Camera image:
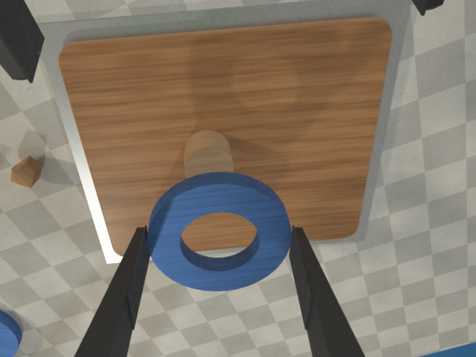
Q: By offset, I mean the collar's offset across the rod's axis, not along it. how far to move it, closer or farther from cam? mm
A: closer, 15.1 mm
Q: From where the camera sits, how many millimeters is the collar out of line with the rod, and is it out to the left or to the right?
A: 2.1 mm, to the right
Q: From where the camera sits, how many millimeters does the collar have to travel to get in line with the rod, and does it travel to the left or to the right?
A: 2.1 mm, to the left
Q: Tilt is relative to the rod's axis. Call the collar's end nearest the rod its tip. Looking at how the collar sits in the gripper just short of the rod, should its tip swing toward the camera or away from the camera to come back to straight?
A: Its tip should swing 2° away from the camera.
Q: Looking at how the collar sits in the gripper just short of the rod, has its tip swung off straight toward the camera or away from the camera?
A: Its tip has swung 2° toward the camera.
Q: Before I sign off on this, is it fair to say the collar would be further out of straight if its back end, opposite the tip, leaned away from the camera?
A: Yes
